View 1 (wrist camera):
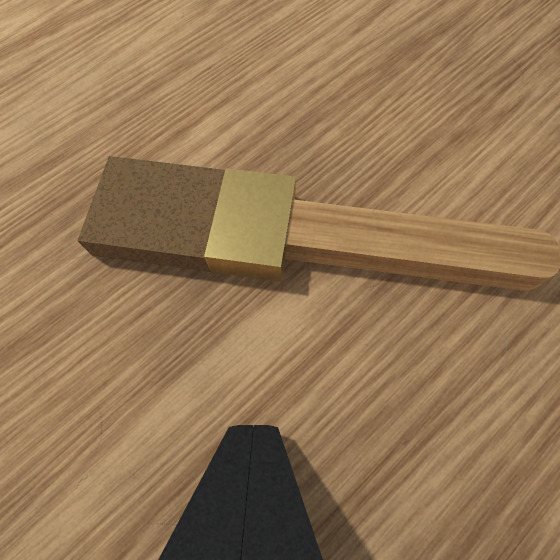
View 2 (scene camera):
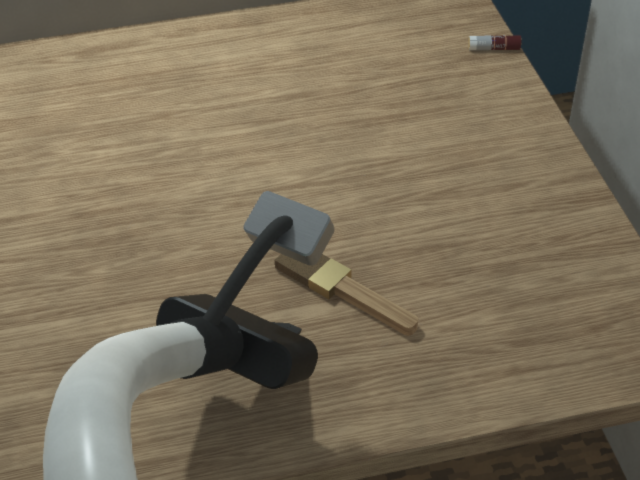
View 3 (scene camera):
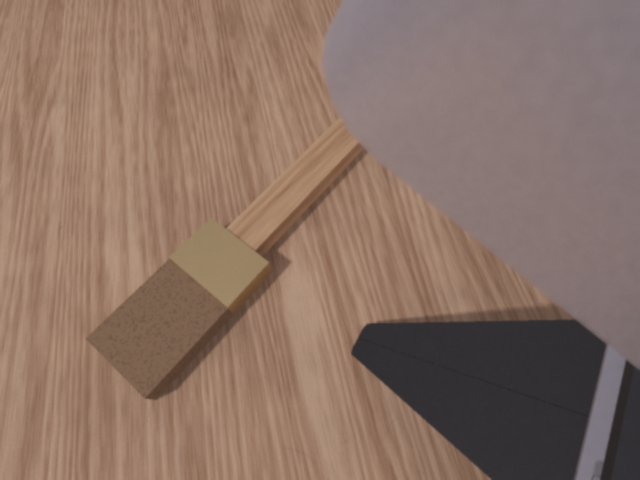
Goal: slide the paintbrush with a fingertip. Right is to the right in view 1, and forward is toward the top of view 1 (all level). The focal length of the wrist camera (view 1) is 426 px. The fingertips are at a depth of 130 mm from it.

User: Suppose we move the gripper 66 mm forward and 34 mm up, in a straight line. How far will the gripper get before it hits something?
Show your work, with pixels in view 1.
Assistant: Path of the gripper's tip: (253, 429) to (251, 181)
Height above the table: 5 mm to 38 mm
Nothing is in the way.
Answer: All the way
